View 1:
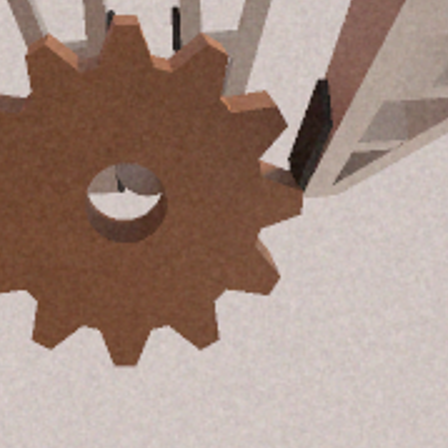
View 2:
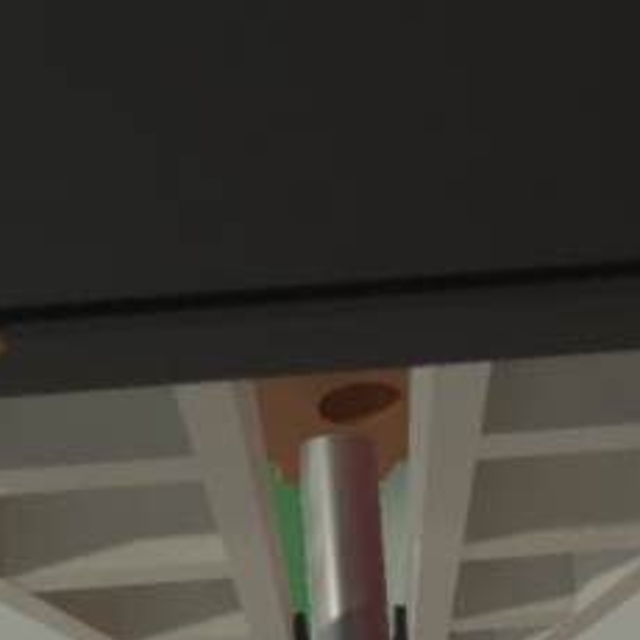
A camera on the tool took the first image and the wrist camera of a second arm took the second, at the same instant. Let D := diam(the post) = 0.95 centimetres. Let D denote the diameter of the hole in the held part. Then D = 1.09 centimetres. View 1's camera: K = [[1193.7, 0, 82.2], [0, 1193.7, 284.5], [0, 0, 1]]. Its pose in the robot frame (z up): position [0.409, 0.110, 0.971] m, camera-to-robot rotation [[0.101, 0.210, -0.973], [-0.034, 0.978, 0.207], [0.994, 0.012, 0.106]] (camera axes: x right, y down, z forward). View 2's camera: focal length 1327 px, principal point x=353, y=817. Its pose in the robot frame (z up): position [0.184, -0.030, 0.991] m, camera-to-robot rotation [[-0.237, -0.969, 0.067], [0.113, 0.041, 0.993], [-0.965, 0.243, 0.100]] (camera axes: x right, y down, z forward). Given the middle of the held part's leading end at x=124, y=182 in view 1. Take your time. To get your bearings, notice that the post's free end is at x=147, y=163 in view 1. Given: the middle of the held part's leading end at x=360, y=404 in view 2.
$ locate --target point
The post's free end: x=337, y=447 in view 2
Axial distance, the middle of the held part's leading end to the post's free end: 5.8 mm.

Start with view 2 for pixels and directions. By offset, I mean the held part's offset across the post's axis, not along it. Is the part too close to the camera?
No.
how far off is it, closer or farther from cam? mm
farther, 1.8 mm
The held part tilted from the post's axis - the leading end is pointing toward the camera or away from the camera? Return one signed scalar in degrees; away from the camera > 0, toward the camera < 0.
-7
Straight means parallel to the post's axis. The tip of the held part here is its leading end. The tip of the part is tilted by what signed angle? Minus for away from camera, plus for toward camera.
+7°
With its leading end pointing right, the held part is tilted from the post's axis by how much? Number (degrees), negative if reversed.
2
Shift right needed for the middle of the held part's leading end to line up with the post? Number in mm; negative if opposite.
-3.3
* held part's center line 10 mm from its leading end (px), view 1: x=125, y=200
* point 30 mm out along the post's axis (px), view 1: x=144, y=189
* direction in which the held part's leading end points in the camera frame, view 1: [0.02, -0.33, 0.95]
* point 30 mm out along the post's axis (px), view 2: x=320, y=208
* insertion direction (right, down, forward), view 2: [0.07, 1.00, -0.05]
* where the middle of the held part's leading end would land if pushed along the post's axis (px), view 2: x=364, y=450
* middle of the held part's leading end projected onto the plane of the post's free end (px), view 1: x=126, y=177
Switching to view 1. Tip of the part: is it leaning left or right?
Left.
